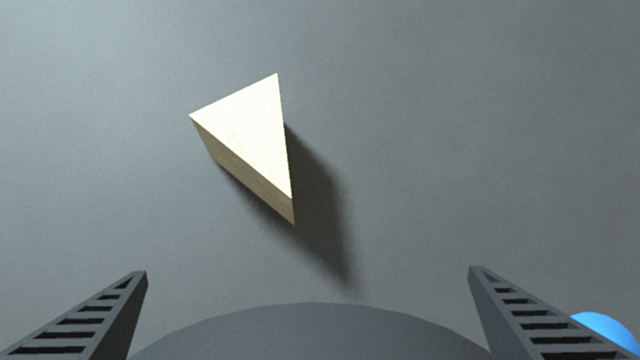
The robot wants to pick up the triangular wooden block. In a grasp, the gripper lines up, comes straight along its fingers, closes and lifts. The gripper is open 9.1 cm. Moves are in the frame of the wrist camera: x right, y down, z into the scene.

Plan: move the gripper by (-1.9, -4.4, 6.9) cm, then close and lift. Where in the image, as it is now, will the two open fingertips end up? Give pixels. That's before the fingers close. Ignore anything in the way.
(155, 141) and (375, 138)

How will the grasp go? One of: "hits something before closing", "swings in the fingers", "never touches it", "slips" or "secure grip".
secure grip
